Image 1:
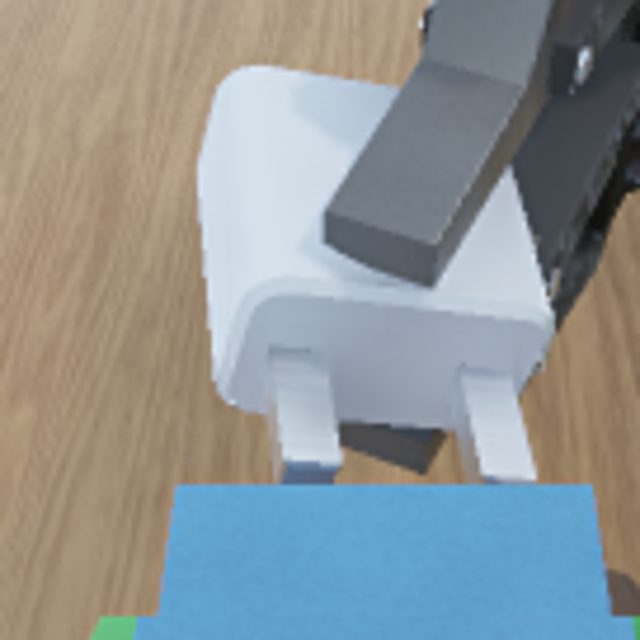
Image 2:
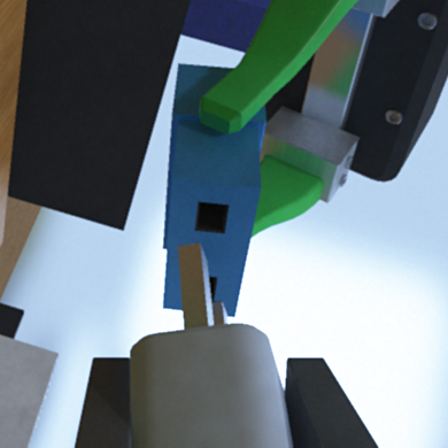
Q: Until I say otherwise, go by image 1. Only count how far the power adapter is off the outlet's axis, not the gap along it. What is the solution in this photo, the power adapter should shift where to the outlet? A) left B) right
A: A
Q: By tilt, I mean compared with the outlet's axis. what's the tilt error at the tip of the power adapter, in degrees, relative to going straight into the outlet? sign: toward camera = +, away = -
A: -8.0°
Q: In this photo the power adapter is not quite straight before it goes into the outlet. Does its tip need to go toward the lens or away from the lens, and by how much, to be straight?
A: Toward the lens, 8.0°
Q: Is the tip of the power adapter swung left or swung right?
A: It's swung right.
